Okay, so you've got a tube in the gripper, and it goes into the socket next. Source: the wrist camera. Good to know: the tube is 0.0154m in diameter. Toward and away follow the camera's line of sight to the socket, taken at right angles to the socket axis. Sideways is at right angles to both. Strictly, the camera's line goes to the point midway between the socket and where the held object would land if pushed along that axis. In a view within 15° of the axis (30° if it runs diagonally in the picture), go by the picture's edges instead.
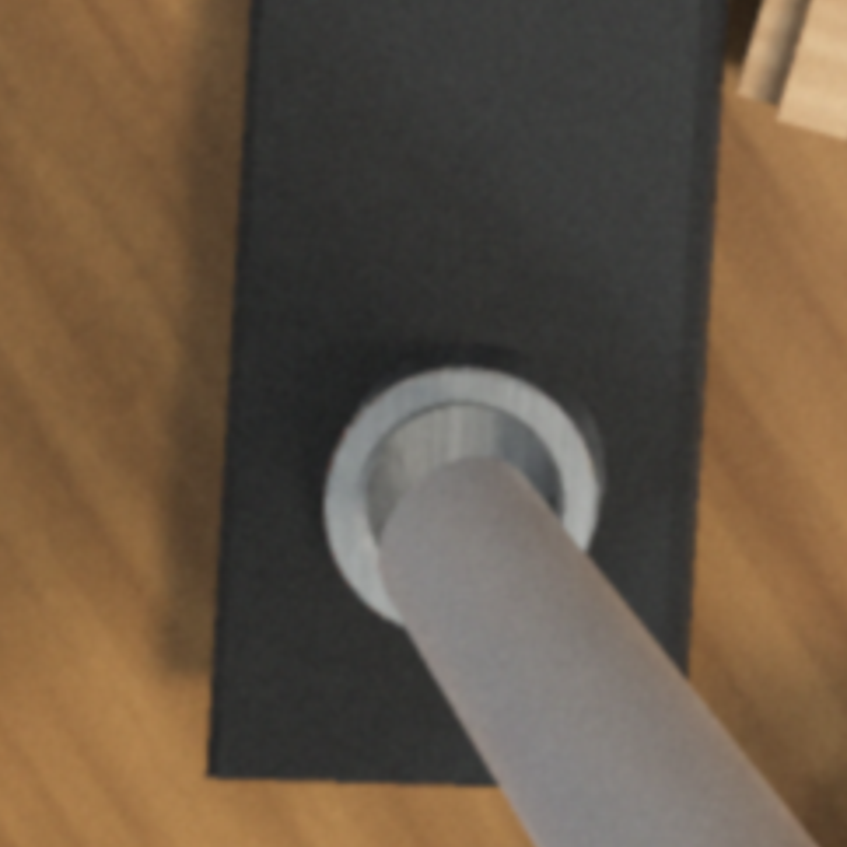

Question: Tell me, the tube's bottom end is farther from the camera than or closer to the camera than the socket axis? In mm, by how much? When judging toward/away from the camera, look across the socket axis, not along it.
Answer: Closer, 6.5 mm
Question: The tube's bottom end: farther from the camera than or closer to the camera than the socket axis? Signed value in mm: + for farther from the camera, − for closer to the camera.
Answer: -6.5
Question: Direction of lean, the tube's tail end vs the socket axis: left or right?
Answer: Right
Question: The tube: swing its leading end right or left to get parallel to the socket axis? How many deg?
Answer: Right, 27.3°
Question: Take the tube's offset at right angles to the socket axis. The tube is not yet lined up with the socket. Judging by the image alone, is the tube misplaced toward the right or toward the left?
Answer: Toward the right
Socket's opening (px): (459, 505)
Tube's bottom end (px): (459, 538)
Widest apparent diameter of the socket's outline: 193 px
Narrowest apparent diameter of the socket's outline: 187 px
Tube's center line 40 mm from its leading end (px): (619, 771)
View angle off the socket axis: 27.6°
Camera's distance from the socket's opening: 24.4 cm
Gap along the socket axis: 18.1 mm
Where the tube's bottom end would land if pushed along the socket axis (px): (494, 450)
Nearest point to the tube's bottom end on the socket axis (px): (421, 598)
